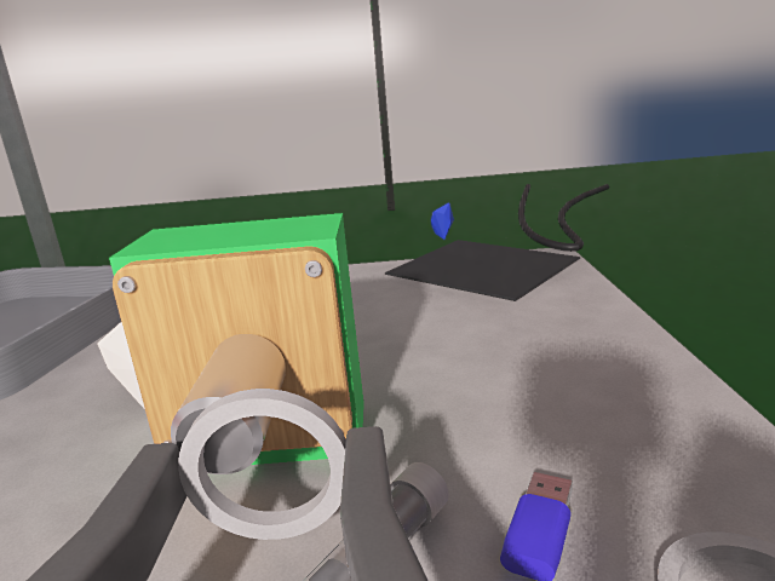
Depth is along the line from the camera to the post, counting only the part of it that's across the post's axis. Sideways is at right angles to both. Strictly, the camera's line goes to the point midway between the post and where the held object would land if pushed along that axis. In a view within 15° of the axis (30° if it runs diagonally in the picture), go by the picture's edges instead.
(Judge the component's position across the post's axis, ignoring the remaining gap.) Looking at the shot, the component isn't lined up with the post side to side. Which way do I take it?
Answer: Left
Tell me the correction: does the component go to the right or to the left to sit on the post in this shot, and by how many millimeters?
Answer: To the left, 14.3 millimeters
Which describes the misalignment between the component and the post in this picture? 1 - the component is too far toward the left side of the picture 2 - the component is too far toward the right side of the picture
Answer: 2
